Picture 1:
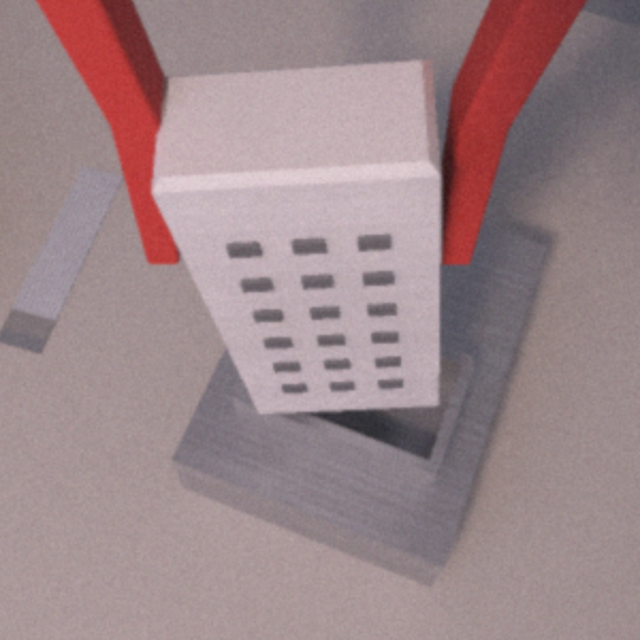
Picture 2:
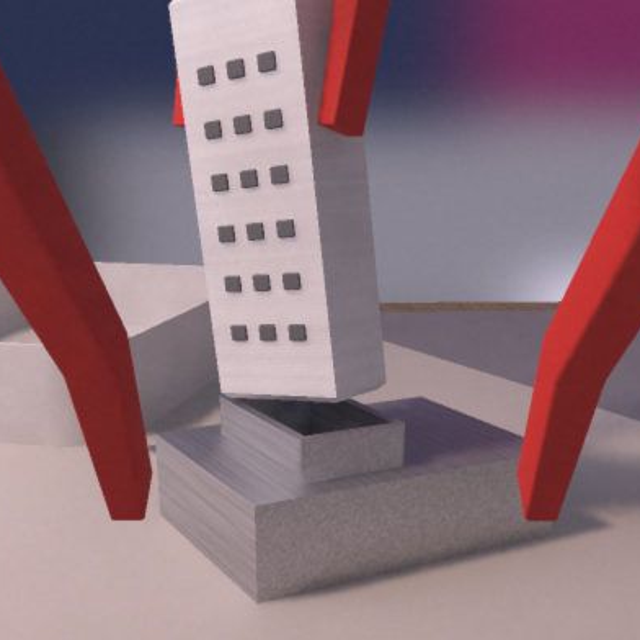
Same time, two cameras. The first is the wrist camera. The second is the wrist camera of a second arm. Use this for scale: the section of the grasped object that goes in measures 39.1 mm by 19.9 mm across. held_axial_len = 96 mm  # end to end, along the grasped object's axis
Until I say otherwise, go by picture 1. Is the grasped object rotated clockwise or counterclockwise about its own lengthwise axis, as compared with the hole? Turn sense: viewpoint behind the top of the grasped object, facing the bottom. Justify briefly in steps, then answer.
Across its bottom, its midline runs from x=267, y=373 to x=428, y=365
Matched to the hole, that would run from x=274, y=344 to x=424, y=394
So it's rolled about 22° counterclockwise
=> counterclockwise

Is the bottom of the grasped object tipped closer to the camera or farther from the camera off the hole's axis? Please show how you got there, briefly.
Bottom at x=347, y=369
50 mm back along its center line: x=326, y=267
If it were straight, that would be at x=361, y=264
The difference has a component of 6.9 px closer to the camera
At about 4.95 px/mm, that's 6.9 / 4.95 = 1.4 mm
Its top leans asin(1.4 / 50) = 2° that way, so its bottom points farther from the camera
=> farther

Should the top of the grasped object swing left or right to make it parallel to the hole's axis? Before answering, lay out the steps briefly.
Bottom at x=347, y=369
50 mm back along its center line: x=326, y=267
If it were straight, that would be at x=361, y=264
The difference has a component of 34.3 px left
At about 5.59 px/mm, that's 34.3 / 5.59 = 6.1 mm
Its top leans asin(6.1 / 50) = 7° that way, so its bottom points right
=> right

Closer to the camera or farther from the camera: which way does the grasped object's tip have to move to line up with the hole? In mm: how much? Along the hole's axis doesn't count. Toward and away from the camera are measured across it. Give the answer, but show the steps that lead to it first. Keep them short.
Picture 1: bottom at x=347, y=369, hole at x=355, y=376
Picture 2: bottom at x=303, y=393, hole at x=308, y=408
Let g be the gap along the axis, d the offset away from picture 1's camera, and s the offset to the right in picture 1
s ≈ -1.9 mm
In picture 1 it looks 1.4 mm out along the axis: 0.37 g + 0.93 d + 0.01 s = 1.4
In picture 2 it looks 3.9 mm out along the axis: 0.97 g + 0.17 d - 0.19 s = 3.9
Solving: g = 3.6 mm, d = 0.1 mm
=> 0.1 mm closer
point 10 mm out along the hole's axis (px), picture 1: x=357, y=359
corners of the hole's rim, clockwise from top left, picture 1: x=287, y=299, x=462, y=363, x=429, y=460, x=245, y=389
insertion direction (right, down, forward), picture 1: [-0.04, 0.49, 0.87]
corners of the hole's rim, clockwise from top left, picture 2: x=230, y=395, x=311, y=385, x=392, y=422, x=304, y=436
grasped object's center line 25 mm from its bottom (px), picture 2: x=291, y=294
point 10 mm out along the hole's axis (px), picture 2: x=307, y=370
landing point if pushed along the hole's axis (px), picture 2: x=303, y=407
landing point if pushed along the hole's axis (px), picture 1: x=347, y=375

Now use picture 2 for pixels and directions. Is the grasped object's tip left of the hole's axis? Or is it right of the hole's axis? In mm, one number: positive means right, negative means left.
-1.2

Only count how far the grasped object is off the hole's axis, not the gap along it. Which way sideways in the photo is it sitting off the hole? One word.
left
